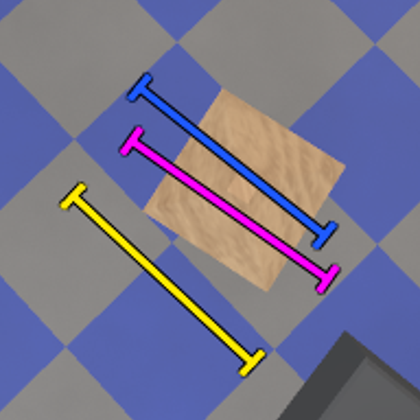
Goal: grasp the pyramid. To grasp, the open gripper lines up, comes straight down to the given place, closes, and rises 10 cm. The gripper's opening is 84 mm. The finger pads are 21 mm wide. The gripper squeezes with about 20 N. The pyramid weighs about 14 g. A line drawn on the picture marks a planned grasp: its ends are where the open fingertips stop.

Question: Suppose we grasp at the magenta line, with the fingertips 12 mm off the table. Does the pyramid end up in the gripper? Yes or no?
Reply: No
